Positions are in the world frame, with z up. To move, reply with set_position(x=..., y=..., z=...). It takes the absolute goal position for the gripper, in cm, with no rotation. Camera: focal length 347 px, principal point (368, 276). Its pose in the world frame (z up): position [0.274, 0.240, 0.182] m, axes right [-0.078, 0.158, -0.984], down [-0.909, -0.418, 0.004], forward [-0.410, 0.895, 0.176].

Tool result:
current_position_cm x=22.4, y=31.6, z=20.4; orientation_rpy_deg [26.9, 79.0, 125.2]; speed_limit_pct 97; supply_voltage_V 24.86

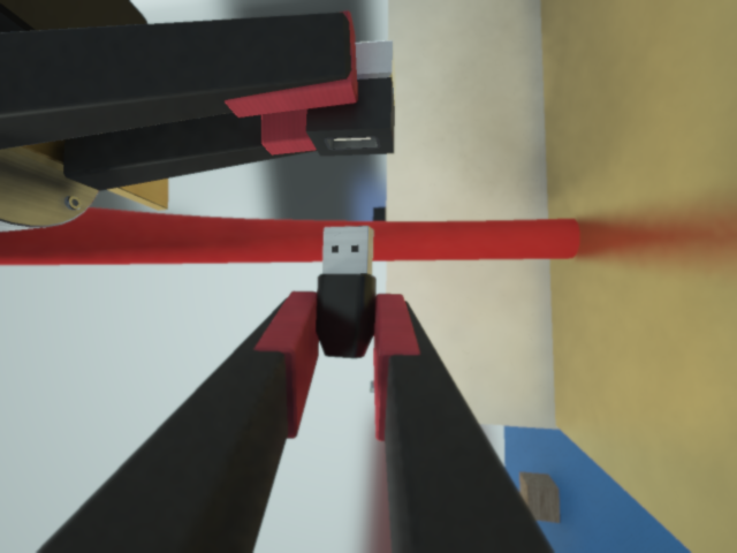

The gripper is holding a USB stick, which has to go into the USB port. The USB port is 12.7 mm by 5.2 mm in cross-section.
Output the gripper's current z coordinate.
20.4 cm
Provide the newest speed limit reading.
97%
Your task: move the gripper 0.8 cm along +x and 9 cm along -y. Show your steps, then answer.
Now at x=22.4, y=31.6, z=20.4
Move by x=0.8, y=-9.0, z=0.0
x: 22.4 + 0.8 = 23.2
y: 31.6 - 9.0 = 22.6
z: 20.4 + 0.0 = 20.4
Answer: set_position(x=23.2, y=22.6, z=20.4)
